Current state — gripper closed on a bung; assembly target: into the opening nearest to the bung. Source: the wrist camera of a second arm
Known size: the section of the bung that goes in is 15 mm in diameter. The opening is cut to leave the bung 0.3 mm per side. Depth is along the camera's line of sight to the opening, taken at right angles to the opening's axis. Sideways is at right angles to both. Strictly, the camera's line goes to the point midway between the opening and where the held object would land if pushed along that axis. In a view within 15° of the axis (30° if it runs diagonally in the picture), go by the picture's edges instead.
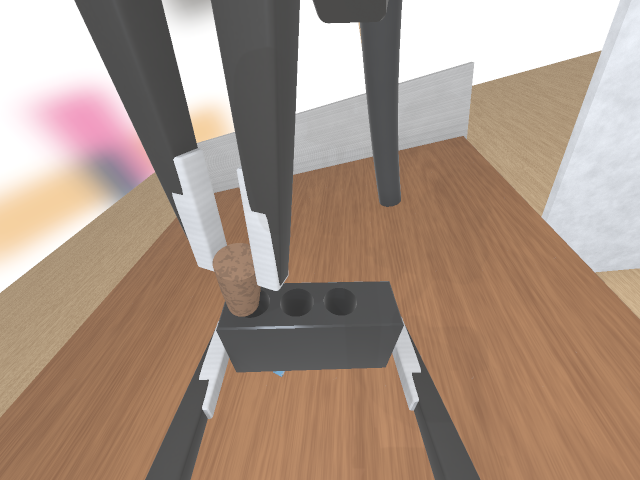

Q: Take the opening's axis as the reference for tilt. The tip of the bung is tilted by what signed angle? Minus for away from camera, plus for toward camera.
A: -11°
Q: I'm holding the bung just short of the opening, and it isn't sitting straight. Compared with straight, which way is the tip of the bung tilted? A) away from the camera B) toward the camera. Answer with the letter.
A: A
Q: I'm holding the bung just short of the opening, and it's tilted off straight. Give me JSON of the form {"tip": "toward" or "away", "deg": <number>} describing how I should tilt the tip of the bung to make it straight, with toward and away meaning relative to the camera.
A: {"tip": "toward", "deg": 11}
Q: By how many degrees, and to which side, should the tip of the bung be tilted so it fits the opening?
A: 4° to the right
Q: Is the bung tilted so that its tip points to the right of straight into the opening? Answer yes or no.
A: no
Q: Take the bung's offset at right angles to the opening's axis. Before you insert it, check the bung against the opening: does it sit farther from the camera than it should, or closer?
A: Closer
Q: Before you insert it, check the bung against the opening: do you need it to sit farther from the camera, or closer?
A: Farther
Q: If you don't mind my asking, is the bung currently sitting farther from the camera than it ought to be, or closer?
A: closer
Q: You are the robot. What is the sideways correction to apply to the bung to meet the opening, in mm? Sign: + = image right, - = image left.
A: +3.7 mm
